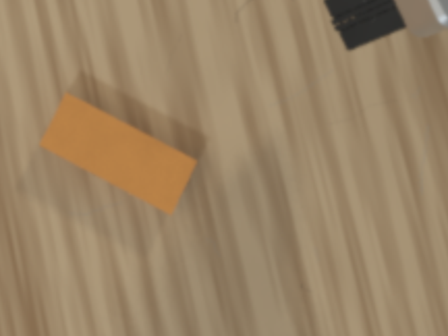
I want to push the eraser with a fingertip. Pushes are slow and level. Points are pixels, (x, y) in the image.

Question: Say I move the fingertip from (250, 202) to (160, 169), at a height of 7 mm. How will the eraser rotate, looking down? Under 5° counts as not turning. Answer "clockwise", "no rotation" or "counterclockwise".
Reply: no rotation
